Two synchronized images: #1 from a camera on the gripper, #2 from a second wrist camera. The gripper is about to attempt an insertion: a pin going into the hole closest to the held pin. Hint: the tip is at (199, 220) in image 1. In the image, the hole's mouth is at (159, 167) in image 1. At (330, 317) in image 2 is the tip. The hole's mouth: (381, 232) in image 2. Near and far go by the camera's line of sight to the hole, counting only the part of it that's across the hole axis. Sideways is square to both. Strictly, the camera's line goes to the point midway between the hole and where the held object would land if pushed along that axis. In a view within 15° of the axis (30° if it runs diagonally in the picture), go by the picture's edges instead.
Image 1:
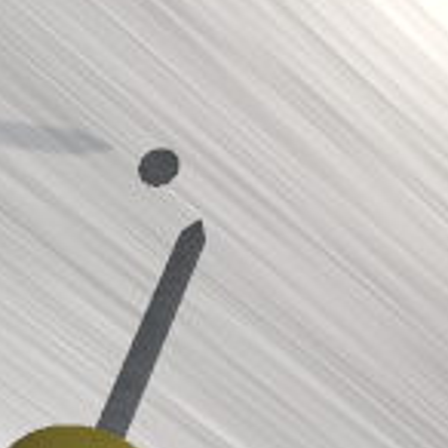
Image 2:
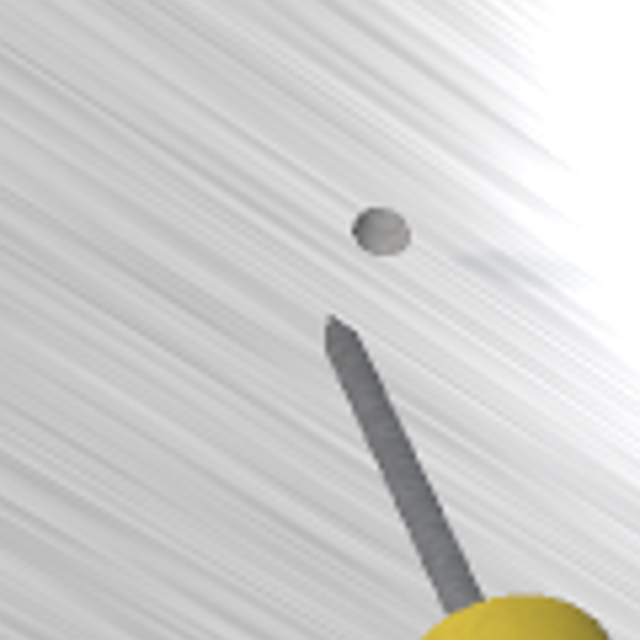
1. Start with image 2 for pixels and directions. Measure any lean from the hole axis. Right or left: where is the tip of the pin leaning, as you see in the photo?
left
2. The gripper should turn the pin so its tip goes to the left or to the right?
So the tip goes to the right.
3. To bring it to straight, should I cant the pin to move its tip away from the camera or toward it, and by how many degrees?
Tip toward the camera, 9.2°
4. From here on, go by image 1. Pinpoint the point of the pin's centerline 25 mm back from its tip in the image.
(124, 399)
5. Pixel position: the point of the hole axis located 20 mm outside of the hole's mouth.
(209, 294)
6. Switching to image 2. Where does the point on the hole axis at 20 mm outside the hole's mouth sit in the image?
(323, 427)
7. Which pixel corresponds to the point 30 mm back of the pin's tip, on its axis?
(469, 616)
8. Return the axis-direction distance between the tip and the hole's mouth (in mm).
9.1 mm
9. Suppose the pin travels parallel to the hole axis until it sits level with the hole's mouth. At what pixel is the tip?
(356, 233)
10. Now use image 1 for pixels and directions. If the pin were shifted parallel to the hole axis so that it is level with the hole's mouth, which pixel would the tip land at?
(177, 166)
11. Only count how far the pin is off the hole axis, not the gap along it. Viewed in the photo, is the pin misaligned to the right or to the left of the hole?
Right
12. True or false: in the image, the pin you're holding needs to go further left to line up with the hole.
True
